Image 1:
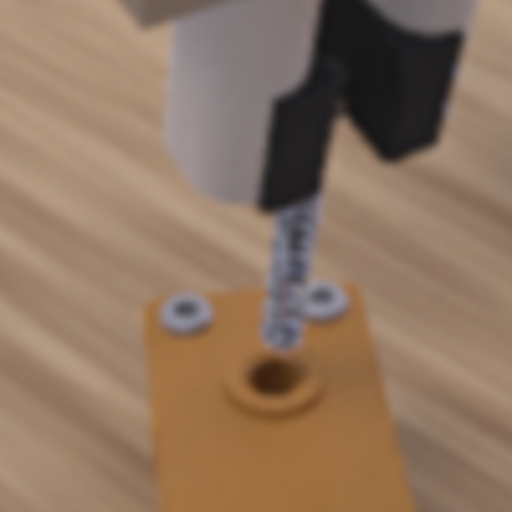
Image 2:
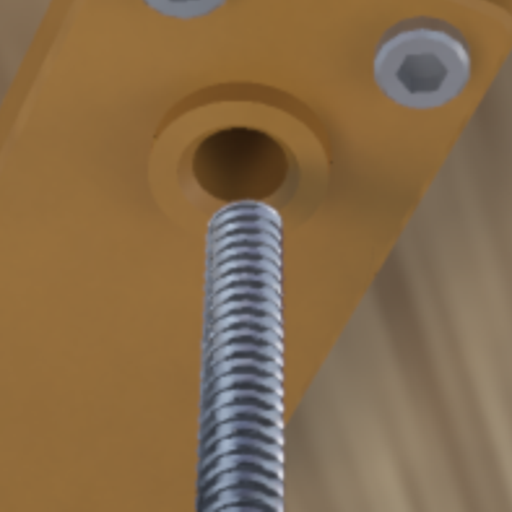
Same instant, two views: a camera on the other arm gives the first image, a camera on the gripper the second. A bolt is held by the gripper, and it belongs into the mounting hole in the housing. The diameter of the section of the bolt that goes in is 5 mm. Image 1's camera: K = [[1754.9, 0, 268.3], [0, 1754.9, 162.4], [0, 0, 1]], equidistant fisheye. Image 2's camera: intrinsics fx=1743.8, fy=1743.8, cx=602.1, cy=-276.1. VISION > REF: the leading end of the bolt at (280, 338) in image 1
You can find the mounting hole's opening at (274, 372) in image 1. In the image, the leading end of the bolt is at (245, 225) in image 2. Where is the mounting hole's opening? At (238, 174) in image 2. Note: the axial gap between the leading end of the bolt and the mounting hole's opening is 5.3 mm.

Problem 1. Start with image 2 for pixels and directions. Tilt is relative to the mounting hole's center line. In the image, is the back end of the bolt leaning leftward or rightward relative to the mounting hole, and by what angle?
Rightward, 6°

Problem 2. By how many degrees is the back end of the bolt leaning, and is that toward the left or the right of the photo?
6°, toward the right.

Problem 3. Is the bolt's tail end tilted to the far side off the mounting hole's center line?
Yes

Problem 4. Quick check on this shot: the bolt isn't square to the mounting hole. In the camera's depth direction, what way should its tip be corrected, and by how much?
Away from the camera, 2°

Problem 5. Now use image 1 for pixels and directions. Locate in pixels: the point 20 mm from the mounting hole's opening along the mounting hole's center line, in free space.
(272, 247)

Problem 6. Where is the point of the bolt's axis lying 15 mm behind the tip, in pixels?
(293, 242)

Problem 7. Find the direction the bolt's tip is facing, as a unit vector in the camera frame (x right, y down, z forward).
[-0.09, 0.78, 0.61]

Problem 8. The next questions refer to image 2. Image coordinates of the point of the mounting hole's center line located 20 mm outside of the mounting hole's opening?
(201, 395)

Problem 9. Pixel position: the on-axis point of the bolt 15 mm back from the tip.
(241, 407)

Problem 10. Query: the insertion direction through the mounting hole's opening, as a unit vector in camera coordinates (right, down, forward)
[-0.08, -0.41, 0.91]

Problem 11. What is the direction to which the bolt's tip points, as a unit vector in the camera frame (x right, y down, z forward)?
[-0.16, -0.46, 0.87]

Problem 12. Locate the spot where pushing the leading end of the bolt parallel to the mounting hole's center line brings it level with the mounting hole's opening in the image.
(253, 173)

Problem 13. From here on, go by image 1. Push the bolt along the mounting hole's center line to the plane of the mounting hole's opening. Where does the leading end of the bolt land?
(281, 369)

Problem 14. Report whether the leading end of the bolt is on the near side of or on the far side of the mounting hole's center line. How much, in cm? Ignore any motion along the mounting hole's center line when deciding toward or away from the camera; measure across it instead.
0.06 cm to the far side
